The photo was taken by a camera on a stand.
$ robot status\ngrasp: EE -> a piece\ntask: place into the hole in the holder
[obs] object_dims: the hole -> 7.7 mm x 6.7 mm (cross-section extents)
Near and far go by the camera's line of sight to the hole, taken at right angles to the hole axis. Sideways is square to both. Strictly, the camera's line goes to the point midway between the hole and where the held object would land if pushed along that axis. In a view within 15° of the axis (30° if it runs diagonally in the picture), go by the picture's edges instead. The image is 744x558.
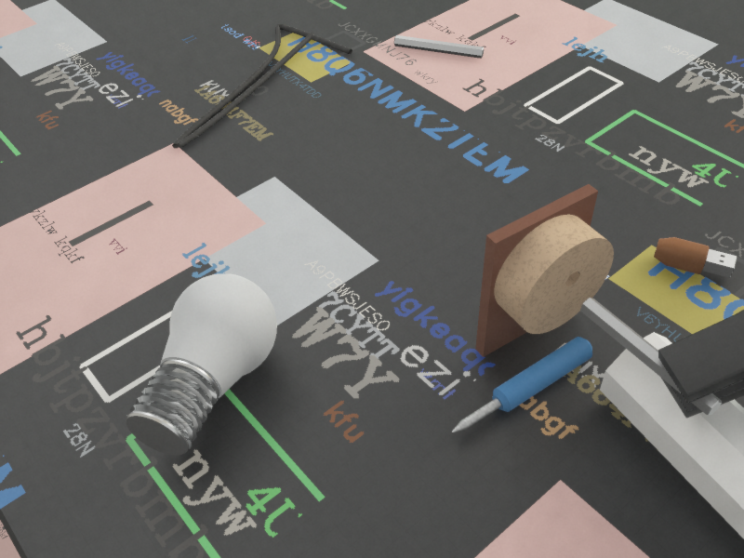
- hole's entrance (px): [572, 278]
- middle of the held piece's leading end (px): [586, 304]
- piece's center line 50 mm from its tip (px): [697, 394]
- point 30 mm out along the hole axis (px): [632, 330]
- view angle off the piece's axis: 65 degrees
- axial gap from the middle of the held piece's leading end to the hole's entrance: 10.6 mm
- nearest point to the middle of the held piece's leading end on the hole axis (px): [593, 296]
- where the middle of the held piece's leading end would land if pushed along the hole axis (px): [566, 286]
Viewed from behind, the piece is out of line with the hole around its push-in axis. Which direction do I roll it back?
Clockwise
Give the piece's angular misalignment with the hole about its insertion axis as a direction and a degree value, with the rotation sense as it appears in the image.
anticlockwise 18 deg
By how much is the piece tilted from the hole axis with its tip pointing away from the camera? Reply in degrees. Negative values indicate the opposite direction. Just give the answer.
+1
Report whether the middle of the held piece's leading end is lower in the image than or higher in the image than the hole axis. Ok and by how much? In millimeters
lower, 3.7 mm
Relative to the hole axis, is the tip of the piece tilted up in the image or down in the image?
down
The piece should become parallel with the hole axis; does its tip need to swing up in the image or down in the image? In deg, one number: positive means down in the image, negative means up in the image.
-2
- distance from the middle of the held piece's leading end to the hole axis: 3.7 mm
